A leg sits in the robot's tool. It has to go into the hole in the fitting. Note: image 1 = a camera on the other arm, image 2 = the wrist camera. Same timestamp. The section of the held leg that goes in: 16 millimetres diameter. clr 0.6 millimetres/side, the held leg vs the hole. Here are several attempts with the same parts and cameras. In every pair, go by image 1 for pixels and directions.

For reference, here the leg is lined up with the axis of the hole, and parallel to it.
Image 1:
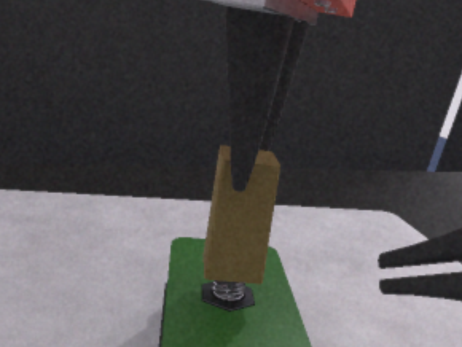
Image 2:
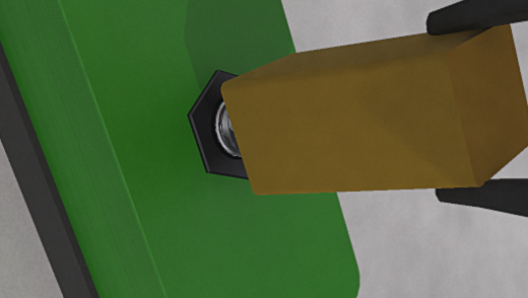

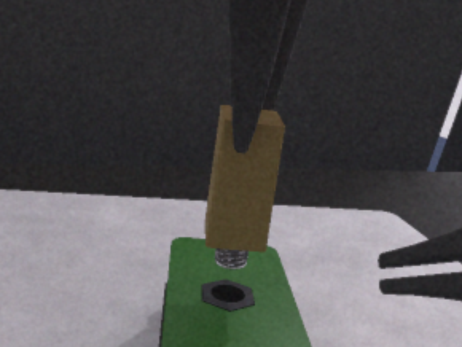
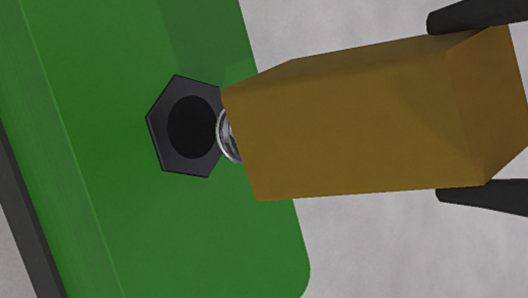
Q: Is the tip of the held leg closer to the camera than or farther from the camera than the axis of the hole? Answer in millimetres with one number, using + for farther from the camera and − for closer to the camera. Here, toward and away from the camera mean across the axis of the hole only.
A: 2.0
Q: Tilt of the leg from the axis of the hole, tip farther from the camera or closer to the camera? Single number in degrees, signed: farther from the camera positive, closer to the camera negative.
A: 4

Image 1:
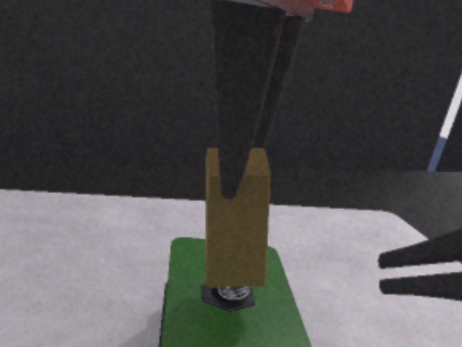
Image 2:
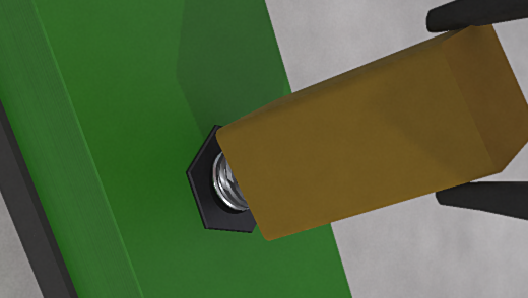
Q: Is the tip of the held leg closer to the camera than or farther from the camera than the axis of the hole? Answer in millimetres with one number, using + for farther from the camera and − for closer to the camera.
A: -0.7
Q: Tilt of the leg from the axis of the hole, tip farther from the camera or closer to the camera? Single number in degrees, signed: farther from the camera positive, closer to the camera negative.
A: 12

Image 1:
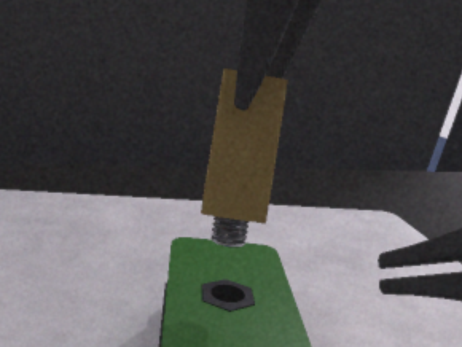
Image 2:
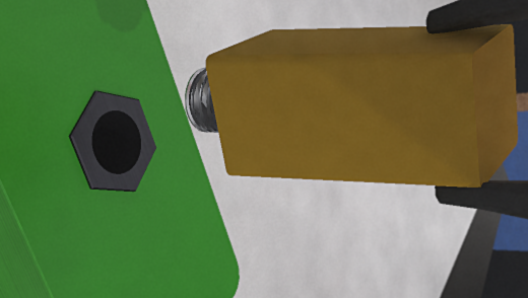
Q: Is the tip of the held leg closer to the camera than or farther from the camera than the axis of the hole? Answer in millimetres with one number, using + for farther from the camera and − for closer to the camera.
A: -7.6
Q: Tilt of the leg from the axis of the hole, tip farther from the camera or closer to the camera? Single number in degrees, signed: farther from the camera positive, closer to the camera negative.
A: -6

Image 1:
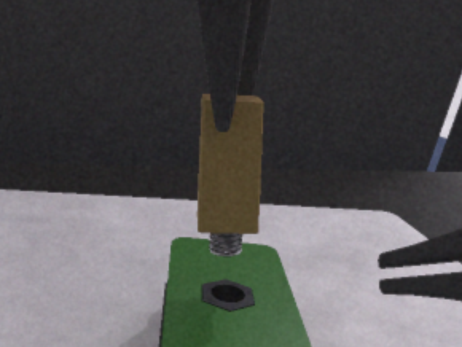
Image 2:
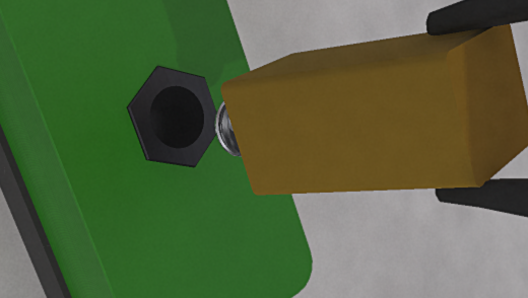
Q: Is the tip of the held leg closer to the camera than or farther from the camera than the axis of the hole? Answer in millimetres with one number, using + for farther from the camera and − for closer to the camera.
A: 4.8
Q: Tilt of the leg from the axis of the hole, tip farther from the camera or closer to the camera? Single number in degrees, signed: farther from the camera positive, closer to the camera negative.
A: -1
